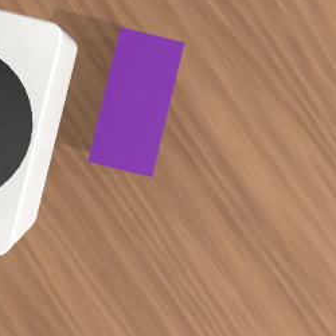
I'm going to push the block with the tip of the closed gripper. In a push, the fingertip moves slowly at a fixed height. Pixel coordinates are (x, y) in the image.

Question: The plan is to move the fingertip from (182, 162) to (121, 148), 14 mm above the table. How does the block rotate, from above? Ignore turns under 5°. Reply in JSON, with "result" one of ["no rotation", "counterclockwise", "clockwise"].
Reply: {"result": "clockwise"}
